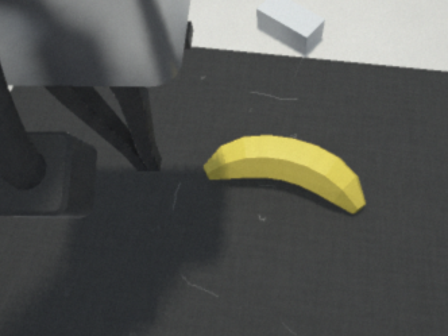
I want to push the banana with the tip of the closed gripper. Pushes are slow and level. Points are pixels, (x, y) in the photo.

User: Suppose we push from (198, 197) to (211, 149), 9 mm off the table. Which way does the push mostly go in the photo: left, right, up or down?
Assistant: up

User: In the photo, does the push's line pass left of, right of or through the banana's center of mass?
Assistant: Left of it

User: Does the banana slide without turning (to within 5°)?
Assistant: No.
